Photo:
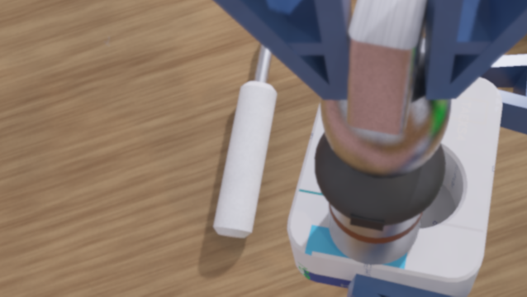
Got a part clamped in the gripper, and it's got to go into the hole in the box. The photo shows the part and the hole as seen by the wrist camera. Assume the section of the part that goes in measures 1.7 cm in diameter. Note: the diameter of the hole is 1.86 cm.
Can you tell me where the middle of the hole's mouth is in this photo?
(416, 181)

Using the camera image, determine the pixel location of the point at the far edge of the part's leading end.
(377, 185)

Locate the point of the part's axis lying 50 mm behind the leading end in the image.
(390, 59)

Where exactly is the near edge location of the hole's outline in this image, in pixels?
(413, 227)

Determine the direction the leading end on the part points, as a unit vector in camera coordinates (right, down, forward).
[-0.06, 0.60, 0.80]

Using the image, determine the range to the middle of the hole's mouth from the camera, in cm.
15.0 cm

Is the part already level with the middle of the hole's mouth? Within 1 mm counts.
Yes

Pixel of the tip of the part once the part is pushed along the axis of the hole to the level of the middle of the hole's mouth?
(374, 225)

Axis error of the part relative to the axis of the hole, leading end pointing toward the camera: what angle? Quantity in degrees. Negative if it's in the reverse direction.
5.0

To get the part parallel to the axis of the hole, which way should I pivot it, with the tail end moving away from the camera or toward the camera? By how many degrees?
Toward, 5.0°

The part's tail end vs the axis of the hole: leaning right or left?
Right

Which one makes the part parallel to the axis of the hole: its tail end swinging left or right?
Left

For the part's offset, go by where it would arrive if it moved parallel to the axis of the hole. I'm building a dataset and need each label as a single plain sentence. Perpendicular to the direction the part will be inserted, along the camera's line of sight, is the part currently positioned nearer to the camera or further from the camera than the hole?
It is positioned nearer to the camera.
